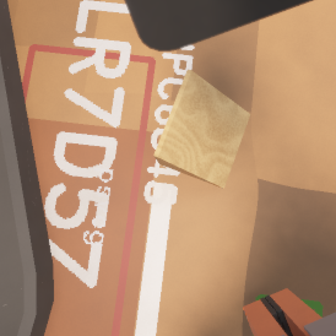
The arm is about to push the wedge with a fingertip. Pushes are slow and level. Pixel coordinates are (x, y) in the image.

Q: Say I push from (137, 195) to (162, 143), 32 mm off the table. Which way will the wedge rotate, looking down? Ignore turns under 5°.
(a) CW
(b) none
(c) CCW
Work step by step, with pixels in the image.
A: In the image, it goes mostly up.
The center of mass is at (196, 131). Projected to the push's height, it's at (197, 125).
The push's line passes left of the center of mass.
Pushing up, left of the center of mass, turns it clockwise.
Answer: a
